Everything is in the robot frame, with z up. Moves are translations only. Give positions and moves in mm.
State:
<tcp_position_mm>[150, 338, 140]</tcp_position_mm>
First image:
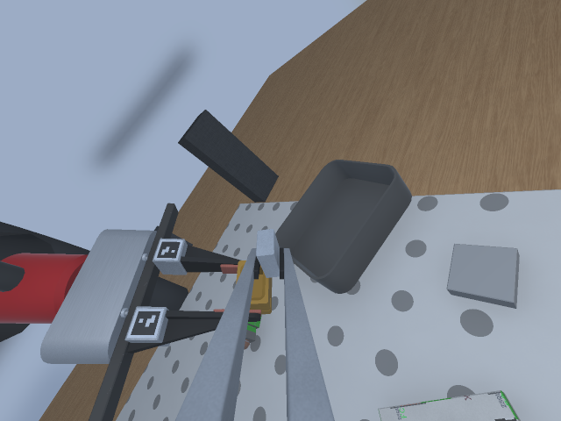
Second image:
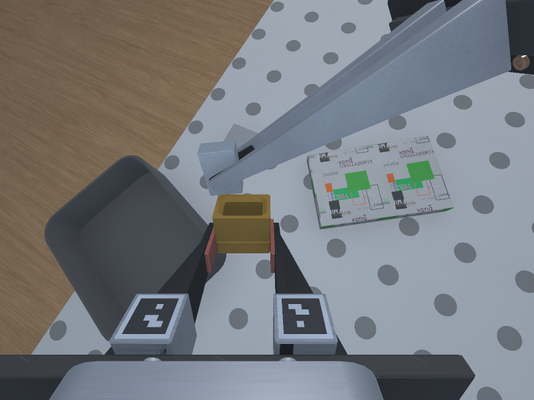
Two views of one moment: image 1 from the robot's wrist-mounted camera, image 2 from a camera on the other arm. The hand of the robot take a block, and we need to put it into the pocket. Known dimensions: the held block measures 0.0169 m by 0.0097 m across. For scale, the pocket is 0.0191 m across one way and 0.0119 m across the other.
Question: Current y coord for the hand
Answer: 338
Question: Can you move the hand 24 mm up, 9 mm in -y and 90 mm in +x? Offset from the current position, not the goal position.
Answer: [90, -9, 24]
